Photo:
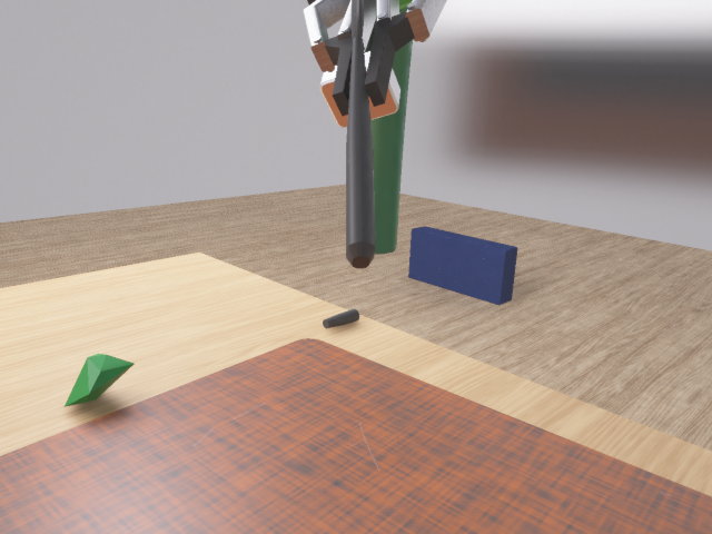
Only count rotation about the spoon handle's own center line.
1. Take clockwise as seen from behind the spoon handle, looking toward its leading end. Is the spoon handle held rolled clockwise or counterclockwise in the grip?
Counterclockwise
